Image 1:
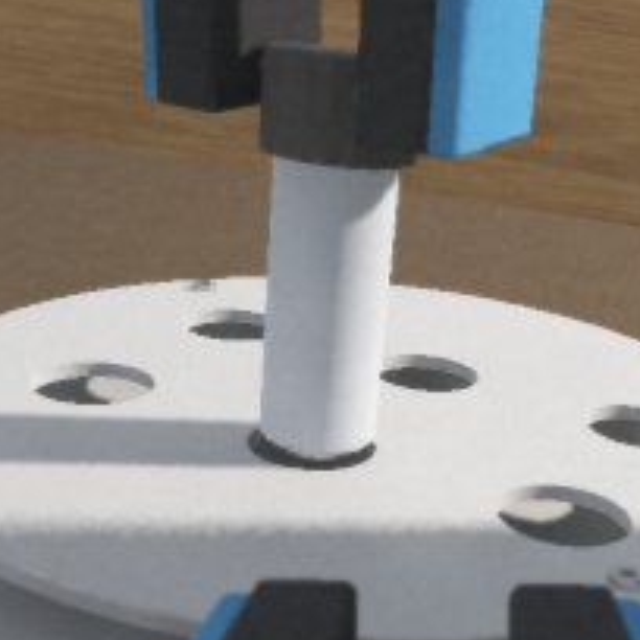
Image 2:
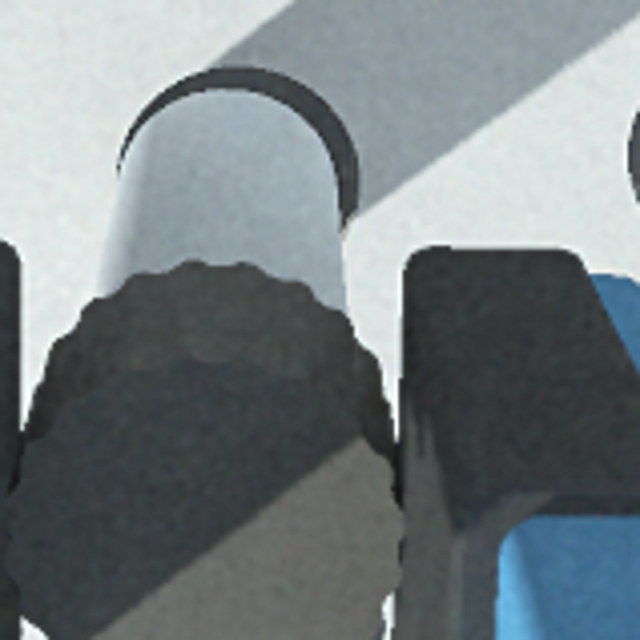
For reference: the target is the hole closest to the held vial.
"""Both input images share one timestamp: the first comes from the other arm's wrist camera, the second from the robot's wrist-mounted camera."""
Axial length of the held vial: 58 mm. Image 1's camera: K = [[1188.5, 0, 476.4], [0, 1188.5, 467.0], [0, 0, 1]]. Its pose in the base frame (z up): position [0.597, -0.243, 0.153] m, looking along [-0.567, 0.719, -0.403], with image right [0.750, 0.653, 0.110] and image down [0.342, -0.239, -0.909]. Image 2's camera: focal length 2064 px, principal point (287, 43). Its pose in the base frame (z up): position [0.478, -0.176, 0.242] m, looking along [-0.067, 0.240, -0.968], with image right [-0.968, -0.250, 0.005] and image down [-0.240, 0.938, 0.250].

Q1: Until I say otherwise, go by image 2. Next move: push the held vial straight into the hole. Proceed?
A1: Not yet. Shift the held vial 1 mm right. Then push it straight in.
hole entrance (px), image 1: (311, 443)
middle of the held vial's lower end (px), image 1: (316, 435)
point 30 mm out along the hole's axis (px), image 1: (322, 260)
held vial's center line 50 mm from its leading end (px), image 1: (340, 112)
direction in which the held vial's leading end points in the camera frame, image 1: [-0.12, 0.92, 0.38]
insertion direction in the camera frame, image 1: [-0.11, 0.91, 0.40]
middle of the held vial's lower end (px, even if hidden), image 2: (227, 190)
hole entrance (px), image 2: (238, 184)
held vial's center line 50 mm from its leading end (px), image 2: (208, 473)
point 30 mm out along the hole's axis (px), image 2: (230, 318)
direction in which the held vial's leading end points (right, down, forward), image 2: [-0.01, -0.27, 0.96]
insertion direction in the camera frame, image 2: [0.00, -0.25, 0.97]
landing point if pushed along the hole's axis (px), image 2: (228, 183)
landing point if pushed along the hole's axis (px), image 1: (316, 445)
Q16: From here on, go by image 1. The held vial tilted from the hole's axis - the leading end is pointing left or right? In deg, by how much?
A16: left, 1°
